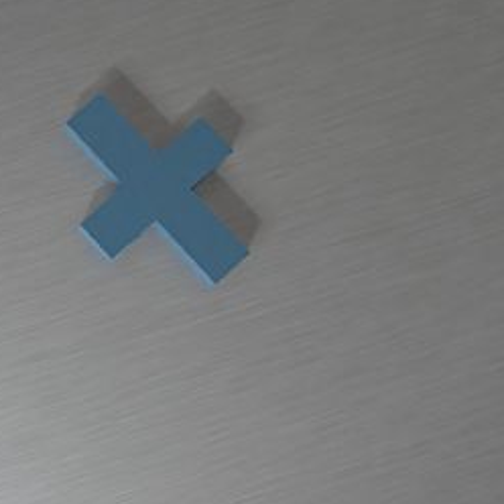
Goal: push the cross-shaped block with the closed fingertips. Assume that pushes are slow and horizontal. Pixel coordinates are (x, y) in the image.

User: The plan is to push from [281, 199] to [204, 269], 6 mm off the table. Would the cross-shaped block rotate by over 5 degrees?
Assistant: Yes.
